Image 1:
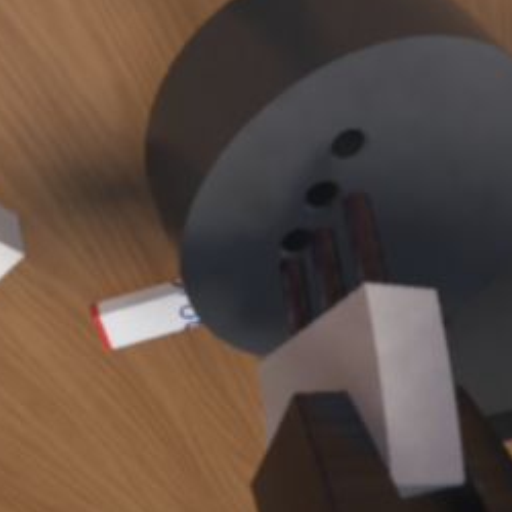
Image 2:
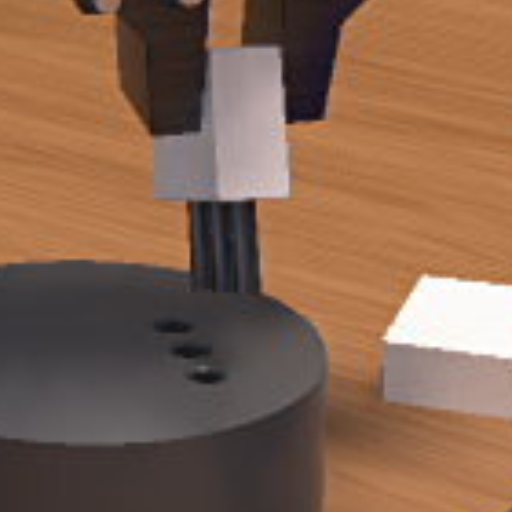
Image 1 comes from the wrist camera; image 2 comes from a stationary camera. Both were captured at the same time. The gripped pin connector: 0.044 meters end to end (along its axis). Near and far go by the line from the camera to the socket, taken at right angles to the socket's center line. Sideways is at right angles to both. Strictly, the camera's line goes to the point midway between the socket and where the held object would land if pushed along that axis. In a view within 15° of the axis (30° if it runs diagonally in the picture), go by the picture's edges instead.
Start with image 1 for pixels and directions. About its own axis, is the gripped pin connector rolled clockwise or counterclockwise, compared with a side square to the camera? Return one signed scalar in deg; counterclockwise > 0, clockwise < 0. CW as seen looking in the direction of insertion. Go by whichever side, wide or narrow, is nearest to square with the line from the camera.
-33.6
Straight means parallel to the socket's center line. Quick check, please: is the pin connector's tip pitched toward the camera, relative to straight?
Yes
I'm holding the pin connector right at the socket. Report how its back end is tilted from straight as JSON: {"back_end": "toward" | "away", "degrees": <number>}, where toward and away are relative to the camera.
{"back_end": "away", "degrees": 12.6}
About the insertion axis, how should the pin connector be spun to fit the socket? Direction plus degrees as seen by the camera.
CW 4.0°
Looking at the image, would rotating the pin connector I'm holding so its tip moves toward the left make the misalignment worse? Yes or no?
No
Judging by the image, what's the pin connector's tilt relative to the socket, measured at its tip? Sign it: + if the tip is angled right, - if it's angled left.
14.9°
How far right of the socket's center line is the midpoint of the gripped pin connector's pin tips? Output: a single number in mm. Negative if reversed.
-3
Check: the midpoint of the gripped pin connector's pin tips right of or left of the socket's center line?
left
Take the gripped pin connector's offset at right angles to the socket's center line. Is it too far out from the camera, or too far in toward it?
Too far in toward the camera, 6 mm.
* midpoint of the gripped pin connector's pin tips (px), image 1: (321, 233)
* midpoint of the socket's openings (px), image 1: (322, 197)
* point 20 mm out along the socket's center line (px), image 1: (365, 278)
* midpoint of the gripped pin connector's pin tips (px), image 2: (226, 291)
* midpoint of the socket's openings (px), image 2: (189, 349)
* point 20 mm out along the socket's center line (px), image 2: (189, 248)
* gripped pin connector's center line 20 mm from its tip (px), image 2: (219, 183)
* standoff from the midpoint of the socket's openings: 12 mm
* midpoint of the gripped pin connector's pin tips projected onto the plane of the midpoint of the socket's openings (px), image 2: (225, 349)
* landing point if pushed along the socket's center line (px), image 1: (297, 187)
